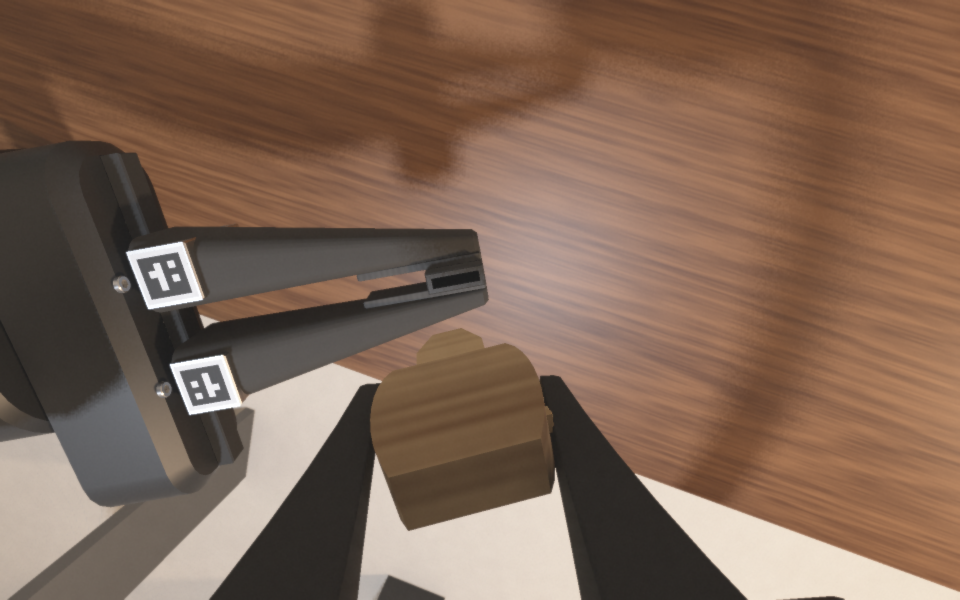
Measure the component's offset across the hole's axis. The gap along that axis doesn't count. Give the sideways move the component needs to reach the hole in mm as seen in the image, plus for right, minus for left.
+1.4 mm
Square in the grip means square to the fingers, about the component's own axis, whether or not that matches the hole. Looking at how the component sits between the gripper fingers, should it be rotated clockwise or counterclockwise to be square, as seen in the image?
Clockwise
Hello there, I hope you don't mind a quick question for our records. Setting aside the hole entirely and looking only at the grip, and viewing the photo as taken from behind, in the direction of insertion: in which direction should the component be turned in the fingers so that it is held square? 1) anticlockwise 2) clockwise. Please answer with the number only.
2
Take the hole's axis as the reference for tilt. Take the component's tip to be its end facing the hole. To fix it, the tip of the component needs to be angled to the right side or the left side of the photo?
It needs to be angled to the right side.
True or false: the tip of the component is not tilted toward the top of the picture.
False
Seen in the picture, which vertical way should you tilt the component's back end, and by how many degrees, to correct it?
Up, 7°
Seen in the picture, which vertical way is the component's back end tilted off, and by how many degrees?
Down, 7°
